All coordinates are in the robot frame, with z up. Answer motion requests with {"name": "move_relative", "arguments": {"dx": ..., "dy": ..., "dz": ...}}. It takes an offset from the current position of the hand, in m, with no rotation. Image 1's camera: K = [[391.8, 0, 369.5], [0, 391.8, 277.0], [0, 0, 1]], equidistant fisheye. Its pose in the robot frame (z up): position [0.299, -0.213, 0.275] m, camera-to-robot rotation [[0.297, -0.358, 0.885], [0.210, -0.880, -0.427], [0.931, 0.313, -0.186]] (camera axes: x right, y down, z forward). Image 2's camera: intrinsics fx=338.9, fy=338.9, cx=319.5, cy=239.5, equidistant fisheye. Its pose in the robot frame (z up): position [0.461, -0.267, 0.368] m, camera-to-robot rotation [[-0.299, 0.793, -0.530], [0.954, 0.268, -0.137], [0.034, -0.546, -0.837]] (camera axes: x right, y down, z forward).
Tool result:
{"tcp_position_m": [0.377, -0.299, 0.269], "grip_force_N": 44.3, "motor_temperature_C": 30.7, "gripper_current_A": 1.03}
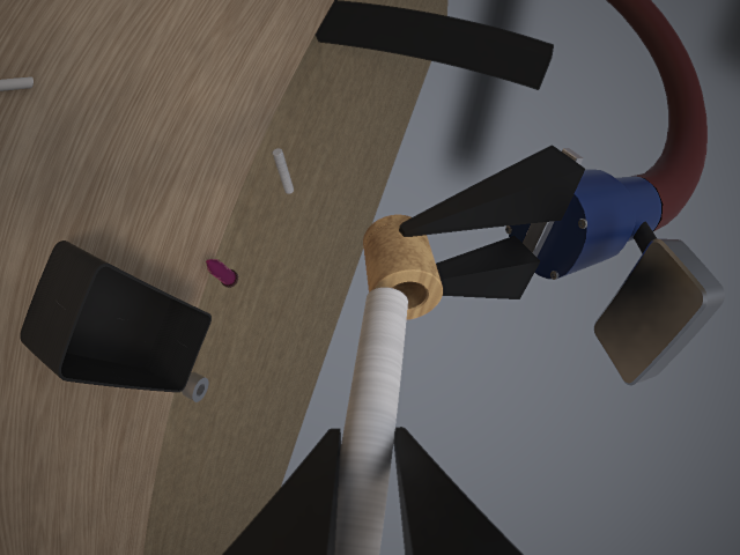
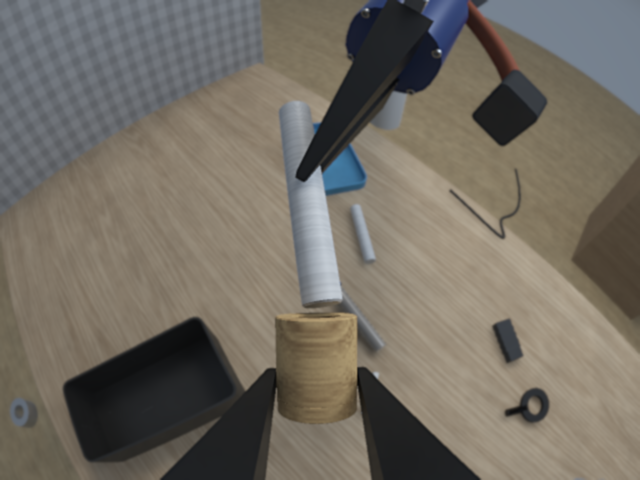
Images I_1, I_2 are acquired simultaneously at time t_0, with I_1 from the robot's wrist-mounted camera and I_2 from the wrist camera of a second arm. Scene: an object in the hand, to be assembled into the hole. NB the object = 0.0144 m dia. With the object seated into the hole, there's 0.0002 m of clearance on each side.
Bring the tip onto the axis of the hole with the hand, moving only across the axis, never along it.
{"name": "move_relative", "arguments": {"dx": 0.004, "dy": -0.001, "dz": 0.007}}
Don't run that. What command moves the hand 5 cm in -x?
{"name": "move_relative", "arguments": {"dx": -0.050, "dy": 0.000, "dz": 0.000}}
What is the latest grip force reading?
44.3 N
